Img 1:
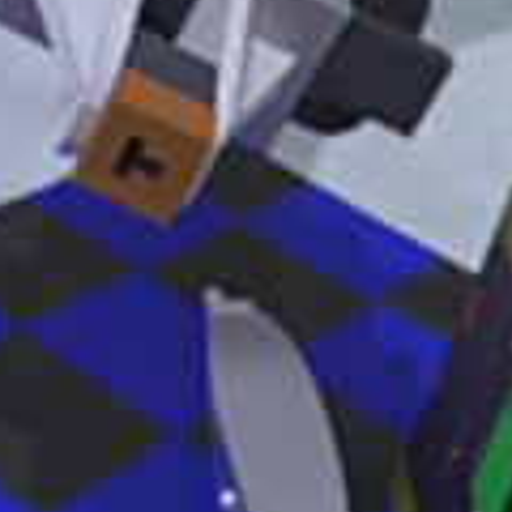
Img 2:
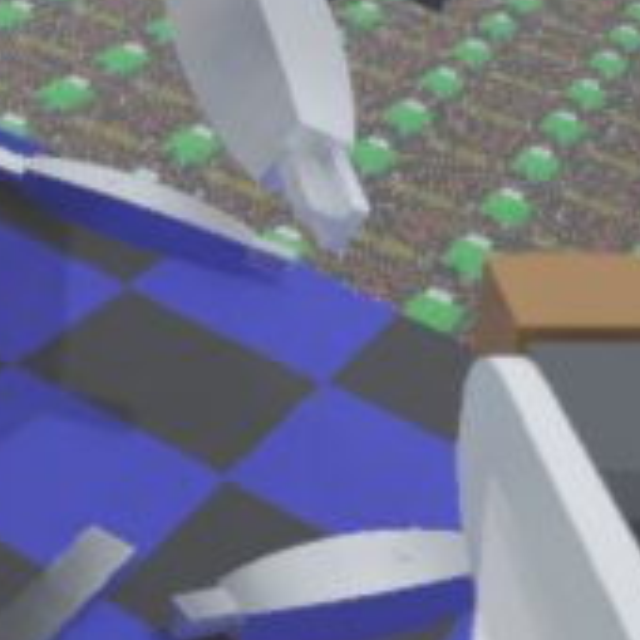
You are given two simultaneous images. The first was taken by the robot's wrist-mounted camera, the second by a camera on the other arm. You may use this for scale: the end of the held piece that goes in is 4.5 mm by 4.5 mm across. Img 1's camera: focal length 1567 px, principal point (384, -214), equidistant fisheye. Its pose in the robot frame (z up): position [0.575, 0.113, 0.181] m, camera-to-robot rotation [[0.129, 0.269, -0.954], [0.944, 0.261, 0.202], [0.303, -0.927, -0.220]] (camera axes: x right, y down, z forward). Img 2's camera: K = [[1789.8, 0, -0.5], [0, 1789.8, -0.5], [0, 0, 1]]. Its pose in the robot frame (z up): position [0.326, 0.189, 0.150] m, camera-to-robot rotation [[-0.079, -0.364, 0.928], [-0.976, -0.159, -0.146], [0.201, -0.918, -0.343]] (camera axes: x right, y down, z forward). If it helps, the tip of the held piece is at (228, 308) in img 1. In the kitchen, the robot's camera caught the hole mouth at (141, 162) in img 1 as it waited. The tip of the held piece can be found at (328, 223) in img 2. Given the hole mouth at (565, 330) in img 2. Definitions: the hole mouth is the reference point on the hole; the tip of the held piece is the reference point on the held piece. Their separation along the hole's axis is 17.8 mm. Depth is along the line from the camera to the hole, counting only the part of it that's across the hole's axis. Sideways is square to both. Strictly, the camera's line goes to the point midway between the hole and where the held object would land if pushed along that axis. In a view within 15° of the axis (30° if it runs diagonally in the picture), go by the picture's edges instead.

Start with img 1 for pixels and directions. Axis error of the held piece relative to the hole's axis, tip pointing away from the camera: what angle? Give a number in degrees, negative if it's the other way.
+5
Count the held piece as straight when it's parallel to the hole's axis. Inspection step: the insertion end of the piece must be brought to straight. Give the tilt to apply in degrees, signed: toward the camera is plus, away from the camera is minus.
5°
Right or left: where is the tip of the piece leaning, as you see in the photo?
left
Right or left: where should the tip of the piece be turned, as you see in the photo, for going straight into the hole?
right
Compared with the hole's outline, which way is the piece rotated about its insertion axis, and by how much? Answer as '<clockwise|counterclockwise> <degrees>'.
counterclockwise 28
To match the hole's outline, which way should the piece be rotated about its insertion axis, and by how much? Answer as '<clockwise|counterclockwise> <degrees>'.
clockwise 28
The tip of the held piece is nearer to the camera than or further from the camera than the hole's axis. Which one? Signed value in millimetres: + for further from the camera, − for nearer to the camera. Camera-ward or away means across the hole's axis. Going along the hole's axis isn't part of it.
+6.8
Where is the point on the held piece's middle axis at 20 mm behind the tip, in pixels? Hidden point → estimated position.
(255, 405)
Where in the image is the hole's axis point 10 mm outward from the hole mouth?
(134, 204)
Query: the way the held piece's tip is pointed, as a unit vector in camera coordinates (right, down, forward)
[-0.21, -0.13, 0.97]
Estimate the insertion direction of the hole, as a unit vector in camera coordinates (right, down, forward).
[-0.08, -0.21, 0.98]
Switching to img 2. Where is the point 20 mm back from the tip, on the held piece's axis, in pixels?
(271, 78)
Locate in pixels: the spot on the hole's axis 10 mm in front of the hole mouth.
(524, 250)
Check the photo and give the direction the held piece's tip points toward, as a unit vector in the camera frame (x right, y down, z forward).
[0.09, 0.51, -0.86]
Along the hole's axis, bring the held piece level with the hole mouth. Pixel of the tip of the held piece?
(374, 361)
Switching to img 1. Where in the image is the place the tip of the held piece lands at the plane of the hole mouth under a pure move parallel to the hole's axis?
(230, 226)
